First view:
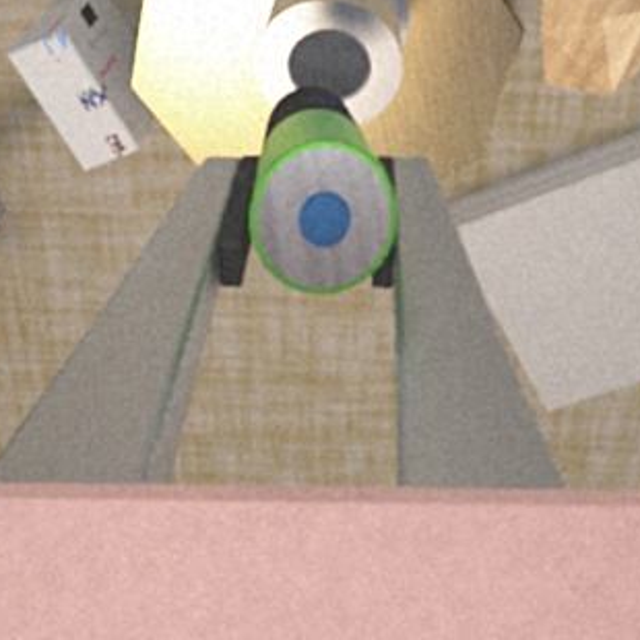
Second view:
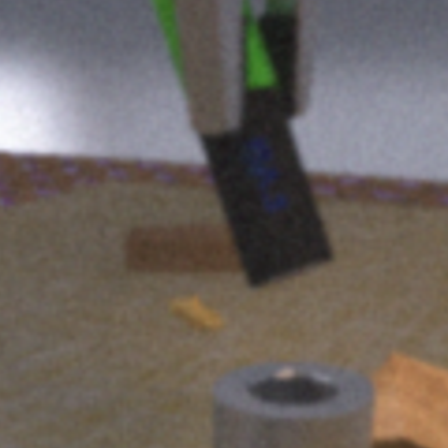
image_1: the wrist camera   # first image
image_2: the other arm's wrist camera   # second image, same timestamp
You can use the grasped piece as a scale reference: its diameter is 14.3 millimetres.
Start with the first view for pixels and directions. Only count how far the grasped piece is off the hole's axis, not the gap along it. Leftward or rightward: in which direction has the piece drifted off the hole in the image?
Leftward
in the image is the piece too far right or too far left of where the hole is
too far left
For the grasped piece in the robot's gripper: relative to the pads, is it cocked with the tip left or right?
left
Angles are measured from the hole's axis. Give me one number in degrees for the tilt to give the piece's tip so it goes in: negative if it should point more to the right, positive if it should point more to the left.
-3°
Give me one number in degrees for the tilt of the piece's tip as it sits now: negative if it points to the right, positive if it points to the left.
+3°
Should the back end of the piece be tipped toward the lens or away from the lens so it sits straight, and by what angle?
Away from the lens, 27°
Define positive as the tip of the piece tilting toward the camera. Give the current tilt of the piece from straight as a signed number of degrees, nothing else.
-27
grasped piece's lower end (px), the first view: (309, 130)
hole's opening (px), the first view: (328, 66)
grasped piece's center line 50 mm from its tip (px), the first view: (324, 217)
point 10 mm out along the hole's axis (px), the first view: (324, 96)
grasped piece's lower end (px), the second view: (292, 275)
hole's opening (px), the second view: (293, 388)
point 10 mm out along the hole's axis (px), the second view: (295, 331)
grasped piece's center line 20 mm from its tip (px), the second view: (252, 154)
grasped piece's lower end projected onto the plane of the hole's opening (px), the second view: (288, 391)
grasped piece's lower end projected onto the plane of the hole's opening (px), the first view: (319, 66)
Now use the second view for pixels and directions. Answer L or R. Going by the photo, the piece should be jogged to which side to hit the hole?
R
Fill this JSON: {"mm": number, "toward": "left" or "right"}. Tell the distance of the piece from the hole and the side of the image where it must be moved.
{"mm": 0.8, "toward": "right"}
